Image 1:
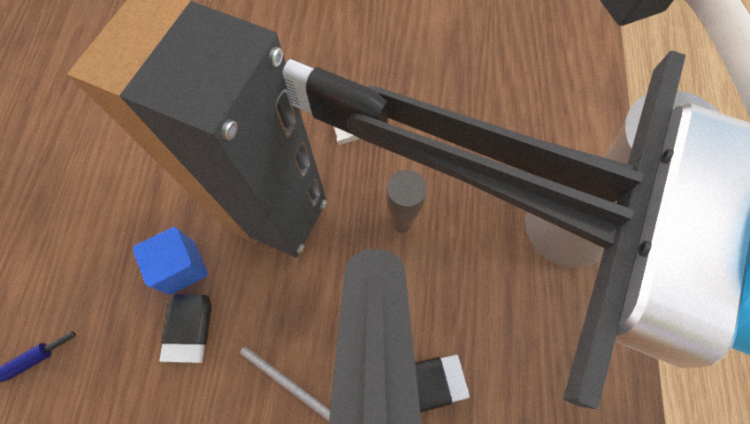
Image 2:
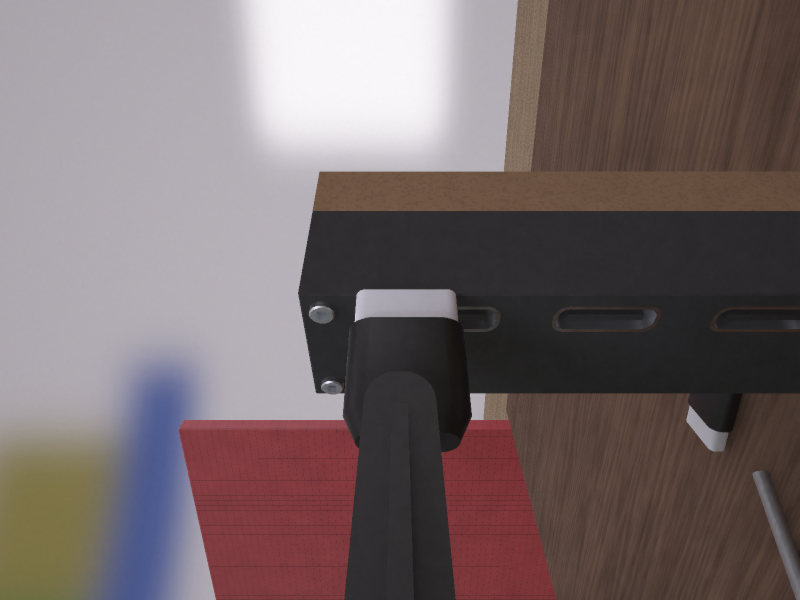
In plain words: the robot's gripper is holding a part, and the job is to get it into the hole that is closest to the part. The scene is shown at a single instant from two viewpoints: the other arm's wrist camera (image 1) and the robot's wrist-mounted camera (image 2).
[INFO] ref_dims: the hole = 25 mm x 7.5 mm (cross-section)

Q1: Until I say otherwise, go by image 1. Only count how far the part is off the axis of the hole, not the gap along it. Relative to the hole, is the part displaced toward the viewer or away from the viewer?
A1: Toward the viewer
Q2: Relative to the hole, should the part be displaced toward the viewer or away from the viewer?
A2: Away from the viewer
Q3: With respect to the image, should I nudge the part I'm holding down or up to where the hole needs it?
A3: down
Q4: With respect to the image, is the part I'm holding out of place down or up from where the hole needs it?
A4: up
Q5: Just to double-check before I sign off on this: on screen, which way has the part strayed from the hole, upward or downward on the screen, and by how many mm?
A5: Upward, 12 mm
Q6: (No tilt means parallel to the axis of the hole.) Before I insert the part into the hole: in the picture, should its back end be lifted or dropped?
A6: Lifted
